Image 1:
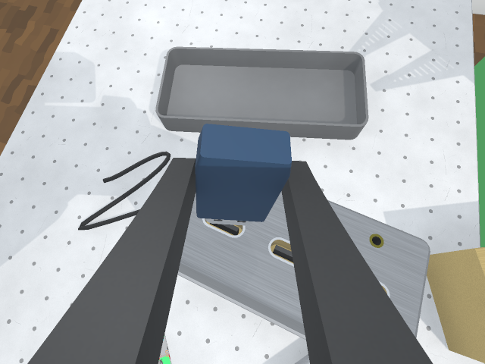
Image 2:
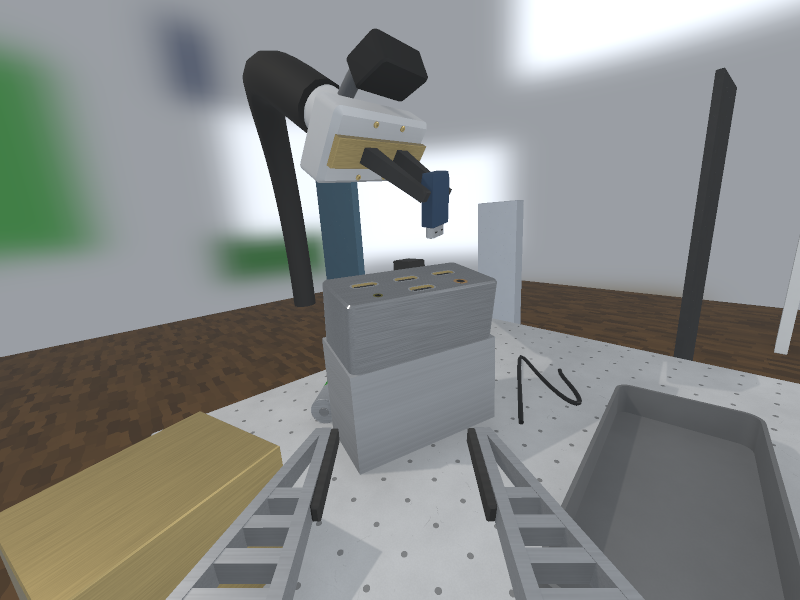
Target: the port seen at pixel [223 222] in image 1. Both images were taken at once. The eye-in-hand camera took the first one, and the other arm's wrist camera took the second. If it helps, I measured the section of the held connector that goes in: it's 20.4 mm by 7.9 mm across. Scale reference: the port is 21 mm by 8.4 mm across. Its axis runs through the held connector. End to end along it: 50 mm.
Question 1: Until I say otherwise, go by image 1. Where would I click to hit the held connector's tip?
(229, 215)
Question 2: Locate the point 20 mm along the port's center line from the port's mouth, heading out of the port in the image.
(221, 207)
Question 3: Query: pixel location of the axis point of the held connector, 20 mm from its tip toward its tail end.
(234, 194)
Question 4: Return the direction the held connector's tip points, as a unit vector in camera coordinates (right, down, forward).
[-0.13, 0.47, 0.88]
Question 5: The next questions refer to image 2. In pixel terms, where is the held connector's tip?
(434, 235)
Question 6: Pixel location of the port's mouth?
(442, 272)
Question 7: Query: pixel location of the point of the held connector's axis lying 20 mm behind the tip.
(435, 211)
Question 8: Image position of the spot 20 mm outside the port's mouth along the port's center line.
(444, 250)
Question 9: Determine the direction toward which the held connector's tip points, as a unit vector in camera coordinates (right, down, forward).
[0.04, 0.89, 0.46]
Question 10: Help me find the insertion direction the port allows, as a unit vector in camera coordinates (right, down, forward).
[-0.02, 0.93, 0.37]
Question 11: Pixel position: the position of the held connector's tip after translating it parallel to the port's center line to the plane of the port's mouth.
(432, 272)
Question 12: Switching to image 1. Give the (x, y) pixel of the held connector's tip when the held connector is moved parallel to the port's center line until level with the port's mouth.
(230, 237)
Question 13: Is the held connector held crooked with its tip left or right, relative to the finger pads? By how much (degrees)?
6° left
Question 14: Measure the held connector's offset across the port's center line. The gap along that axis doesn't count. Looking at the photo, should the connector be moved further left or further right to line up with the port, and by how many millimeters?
Further left, 2.8 mm
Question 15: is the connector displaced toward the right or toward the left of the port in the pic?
toward the right
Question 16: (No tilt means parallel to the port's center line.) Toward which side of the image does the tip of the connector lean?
Left
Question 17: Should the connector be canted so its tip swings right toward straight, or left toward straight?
Right
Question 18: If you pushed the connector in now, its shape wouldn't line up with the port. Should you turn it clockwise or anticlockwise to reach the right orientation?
Turn it clockwise.
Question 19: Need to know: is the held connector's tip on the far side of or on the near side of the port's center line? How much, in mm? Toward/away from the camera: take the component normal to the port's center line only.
8.4 mm to the near side
